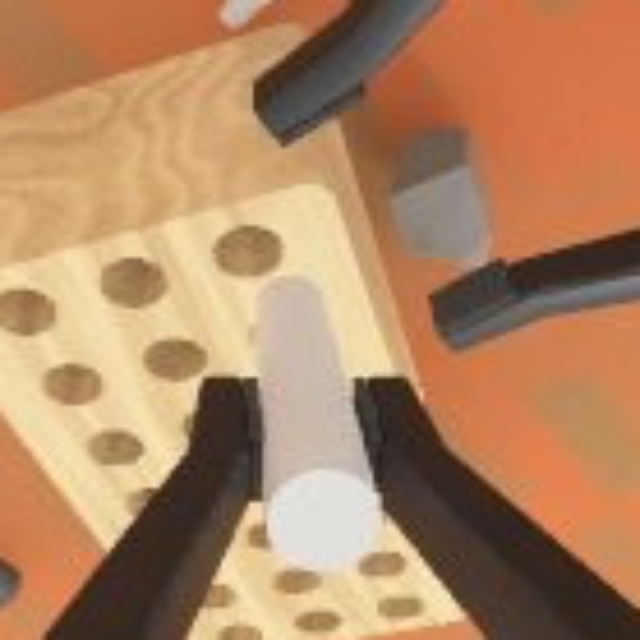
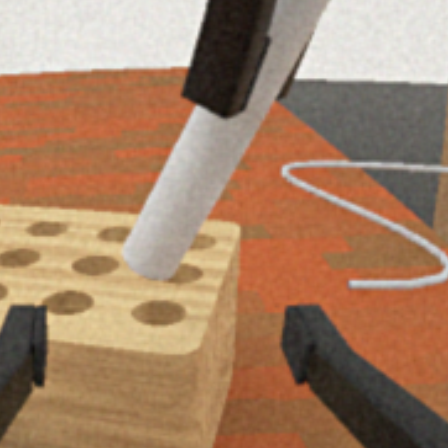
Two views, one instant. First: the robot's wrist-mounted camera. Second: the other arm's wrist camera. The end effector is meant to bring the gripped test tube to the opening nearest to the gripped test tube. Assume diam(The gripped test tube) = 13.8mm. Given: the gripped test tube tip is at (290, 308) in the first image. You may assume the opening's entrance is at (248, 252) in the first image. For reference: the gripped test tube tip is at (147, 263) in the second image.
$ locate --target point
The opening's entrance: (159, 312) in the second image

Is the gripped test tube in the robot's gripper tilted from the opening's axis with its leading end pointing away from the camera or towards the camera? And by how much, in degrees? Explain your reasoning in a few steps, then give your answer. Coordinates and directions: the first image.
If it were straight, the gripped test tube would be seen about 45° from end-on
It's seen about 18° from end-on
Its tail end leans 45 - 18 = 27° towards the camera, so its leading end points away from the camera
Answer: Away, 27°
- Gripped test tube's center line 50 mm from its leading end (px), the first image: (306, 410)
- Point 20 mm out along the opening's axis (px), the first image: (252, 323)
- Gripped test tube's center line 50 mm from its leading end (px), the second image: (241, 89)
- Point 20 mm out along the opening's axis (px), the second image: (159, 241)
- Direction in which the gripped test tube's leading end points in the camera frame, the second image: [-0.35, 0.70, 0.62]
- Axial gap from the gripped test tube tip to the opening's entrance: 17.2 mm
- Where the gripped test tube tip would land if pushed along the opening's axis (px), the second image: (147, 325)
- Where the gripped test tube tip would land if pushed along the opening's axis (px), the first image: (284, 248)

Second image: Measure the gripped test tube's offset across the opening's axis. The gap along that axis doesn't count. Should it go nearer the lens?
No
